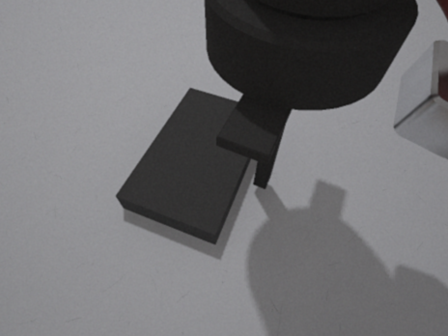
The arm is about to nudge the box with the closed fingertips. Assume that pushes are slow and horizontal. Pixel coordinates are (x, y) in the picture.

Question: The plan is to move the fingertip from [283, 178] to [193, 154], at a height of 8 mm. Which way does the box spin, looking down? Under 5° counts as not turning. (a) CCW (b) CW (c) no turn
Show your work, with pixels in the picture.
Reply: In the picture, it goes mostly left.
The center of mass is at [201, 155].
The push's line passes through the center of mass.
Pushing left, through the center of mass, slides it with almost no turn.
Answer: c
